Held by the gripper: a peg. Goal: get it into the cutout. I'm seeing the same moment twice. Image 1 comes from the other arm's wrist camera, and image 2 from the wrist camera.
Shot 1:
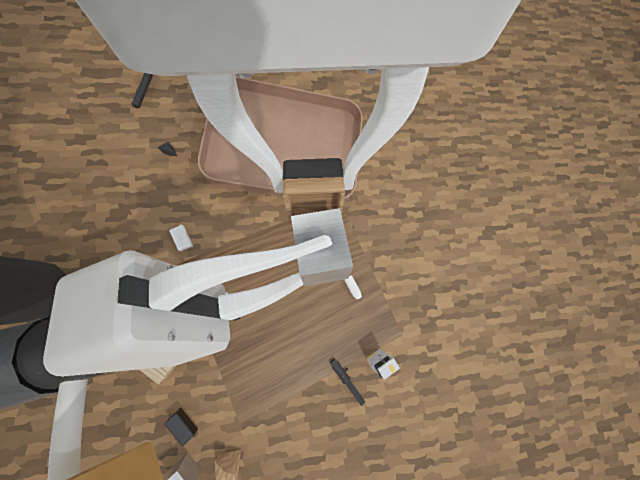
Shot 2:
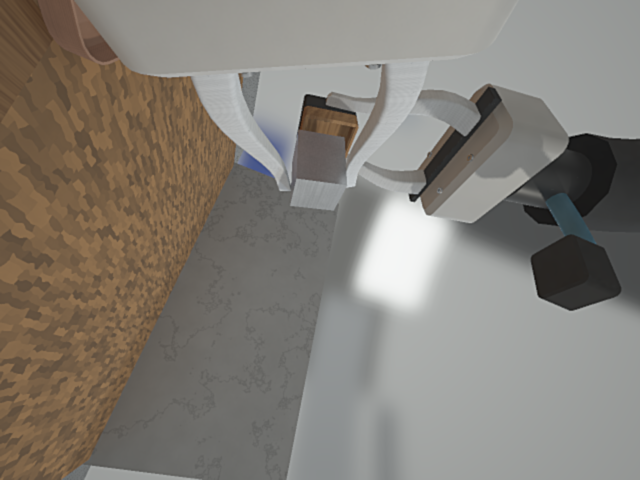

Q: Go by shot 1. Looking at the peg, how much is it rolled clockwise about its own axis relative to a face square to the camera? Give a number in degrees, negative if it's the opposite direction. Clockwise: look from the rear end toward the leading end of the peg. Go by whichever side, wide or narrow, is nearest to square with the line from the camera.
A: 3

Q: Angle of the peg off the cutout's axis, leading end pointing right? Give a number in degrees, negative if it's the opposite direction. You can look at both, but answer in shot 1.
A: -7

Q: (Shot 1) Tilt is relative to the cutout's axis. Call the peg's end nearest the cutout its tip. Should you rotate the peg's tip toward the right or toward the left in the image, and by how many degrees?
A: Toward the right, 7°

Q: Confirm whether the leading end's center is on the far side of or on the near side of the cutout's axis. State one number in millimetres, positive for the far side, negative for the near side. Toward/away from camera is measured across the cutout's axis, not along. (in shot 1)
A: 6.5

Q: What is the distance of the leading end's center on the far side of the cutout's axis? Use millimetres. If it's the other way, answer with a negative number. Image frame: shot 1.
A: 6.5

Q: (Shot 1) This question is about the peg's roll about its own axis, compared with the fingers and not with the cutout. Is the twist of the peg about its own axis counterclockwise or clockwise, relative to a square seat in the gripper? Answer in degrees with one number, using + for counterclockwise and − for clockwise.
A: -14
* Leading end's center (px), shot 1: (316, 222)
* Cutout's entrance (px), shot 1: (314, 207)
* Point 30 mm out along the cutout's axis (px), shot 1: (316, 252)
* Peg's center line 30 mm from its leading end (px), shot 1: (324, 267)
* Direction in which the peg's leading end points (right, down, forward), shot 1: [-0.17, -0.92, 0.36]
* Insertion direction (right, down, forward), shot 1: [-0.05, -0.93, 0.37]
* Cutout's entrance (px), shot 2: (325, 142)
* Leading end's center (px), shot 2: (316, 150)
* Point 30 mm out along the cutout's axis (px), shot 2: (328, 175)
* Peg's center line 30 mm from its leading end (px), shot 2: (316, 187)
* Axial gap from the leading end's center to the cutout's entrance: 7.9 mm
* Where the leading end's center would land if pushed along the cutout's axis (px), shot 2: (316, 142)
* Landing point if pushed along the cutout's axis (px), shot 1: (315, 211)

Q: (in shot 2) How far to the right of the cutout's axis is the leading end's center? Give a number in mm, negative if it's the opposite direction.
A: -6.4

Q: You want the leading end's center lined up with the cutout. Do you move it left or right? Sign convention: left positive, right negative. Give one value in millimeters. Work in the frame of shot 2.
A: -6.4

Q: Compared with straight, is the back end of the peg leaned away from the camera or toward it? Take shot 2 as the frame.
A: Away from the camera

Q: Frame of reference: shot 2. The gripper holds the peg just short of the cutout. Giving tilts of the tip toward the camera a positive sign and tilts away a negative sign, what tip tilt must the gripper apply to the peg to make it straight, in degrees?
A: -7°
